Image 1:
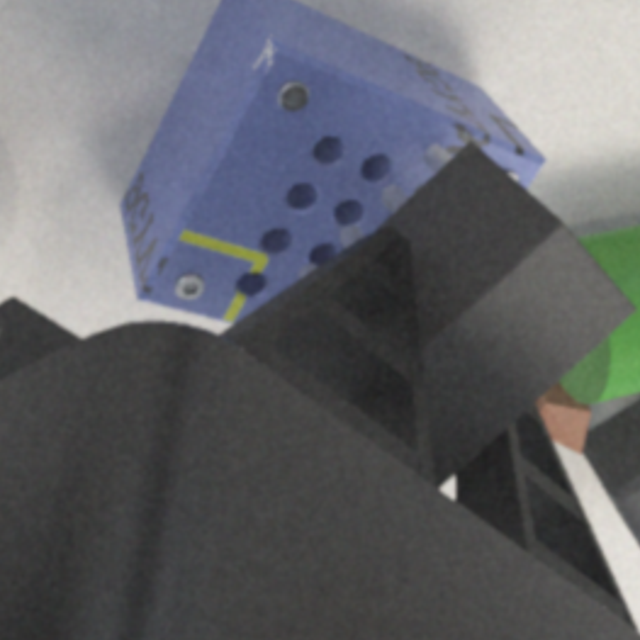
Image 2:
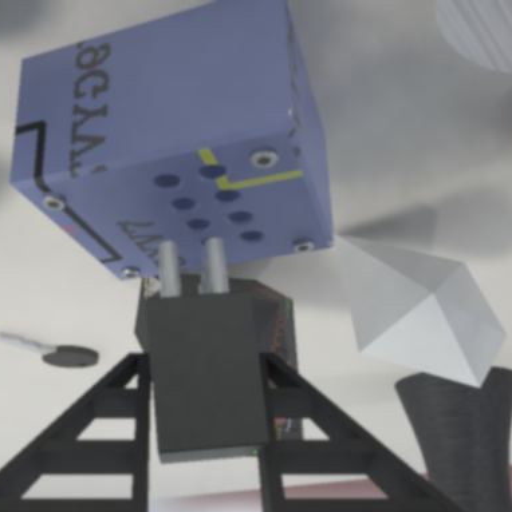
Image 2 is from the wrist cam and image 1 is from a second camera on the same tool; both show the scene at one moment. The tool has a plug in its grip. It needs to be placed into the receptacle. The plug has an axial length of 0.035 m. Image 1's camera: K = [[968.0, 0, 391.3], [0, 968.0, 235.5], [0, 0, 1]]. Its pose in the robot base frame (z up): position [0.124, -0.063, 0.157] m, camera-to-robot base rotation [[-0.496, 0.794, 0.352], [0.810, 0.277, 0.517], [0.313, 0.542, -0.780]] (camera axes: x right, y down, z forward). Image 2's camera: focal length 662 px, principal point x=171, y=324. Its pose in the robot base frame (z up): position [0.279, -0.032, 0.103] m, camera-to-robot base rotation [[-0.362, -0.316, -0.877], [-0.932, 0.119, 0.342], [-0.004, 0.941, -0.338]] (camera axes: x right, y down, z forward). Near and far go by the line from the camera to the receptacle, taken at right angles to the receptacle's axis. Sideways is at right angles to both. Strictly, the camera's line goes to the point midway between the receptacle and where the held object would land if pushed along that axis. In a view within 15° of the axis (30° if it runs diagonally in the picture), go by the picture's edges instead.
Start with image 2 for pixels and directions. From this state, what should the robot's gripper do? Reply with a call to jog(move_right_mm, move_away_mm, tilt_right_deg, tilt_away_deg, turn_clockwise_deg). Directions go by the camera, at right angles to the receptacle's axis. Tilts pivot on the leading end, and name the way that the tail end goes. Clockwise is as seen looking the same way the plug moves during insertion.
jog(4.5, -8.3, -5, -5, -21)
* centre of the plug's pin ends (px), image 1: x=388, y=232
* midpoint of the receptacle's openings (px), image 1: x=313, y=228
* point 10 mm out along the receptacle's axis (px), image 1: x=331, y=267
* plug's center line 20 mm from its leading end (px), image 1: x=440, y=301
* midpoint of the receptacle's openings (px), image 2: x=212, y=212
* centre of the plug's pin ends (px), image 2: x=188, y=266
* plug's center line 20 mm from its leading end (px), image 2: x=198, y=370
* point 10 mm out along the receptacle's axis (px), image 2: x=213, y=262
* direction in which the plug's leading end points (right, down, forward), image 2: [-0.09, -0.96, 0.25]
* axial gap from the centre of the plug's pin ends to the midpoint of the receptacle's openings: 7 mm
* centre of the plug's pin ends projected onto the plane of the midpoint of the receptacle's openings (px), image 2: x=188, y=234
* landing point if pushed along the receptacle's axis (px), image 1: x=374, y=206
